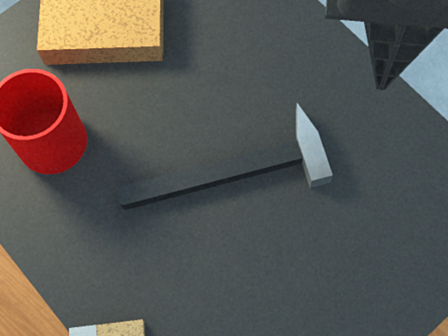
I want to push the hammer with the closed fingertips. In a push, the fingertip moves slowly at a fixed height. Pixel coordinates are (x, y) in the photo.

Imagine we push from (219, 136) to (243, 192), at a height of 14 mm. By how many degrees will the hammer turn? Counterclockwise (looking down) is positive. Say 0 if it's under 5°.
32

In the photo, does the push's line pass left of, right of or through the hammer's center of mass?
Left of it

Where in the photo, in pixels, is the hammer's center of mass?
(298, 154)

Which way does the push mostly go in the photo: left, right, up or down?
down
